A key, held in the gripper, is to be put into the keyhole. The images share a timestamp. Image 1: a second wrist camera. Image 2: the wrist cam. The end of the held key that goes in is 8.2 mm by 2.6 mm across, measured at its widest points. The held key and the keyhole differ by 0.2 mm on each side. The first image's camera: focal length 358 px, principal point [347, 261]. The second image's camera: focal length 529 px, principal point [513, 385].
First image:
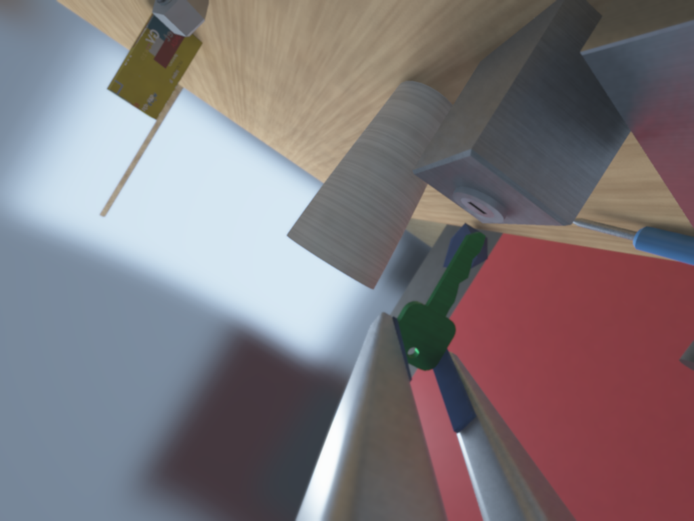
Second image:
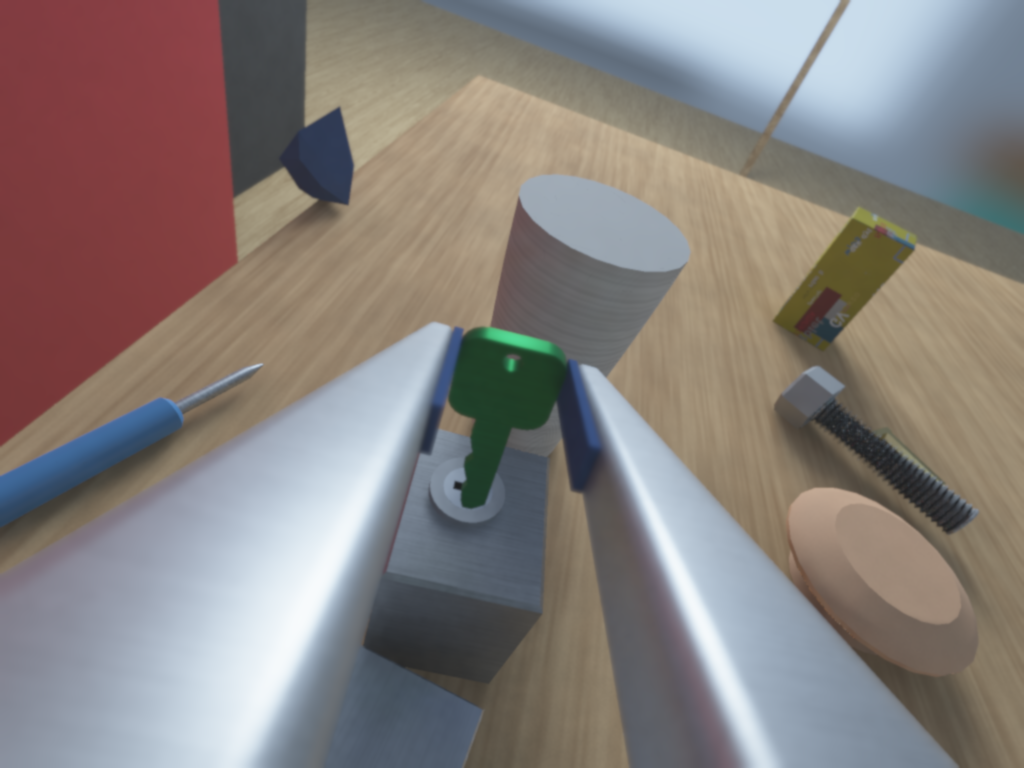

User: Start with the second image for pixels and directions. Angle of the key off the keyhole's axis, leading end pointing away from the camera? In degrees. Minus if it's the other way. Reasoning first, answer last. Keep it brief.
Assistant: If it were straight, the key would be seen about 35° from end-on
It's seen about 36° from end-on
Its tail end leans 36 - 35 = 1° further from the camera, so its leading end points nearer to the camera
Answer: -1
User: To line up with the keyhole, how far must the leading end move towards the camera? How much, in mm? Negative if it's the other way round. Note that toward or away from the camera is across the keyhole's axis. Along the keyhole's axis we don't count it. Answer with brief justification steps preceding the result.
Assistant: The second image: leading end at [467, 504], keyhole at [468, 488]
The first image: leading end at [481, 233], keyhole at [477, 207]
Let g be the gap along the axis, d the offset away from the second image's camera, and s the offset to the right in the second image
s ≈ 1.4 mm
In the second image it looks -3.7 mm out along the axis: 0.6 g + 0.8 d - 0.01 s = -3.7
In the first image it looks 7.1 mm out along the axis: 0.96 g + 0.23 d - 0.16 s = 7.1
Solving: g = 10.6 mm, d = -12.6 mm
Answer: -12.6
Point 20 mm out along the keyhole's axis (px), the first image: [449, 251]
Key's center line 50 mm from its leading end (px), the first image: [410, 353]
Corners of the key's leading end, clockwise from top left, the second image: [463, 499], [472, 501], [471, 509], [461, 507]
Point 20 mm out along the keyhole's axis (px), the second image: [485, 444]
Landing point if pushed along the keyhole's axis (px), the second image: [458, 526]
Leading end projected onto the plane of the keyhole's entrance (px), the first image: [497, 208]
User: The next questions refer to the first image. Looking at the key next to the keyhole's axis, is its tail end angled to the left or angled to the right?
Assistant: Right
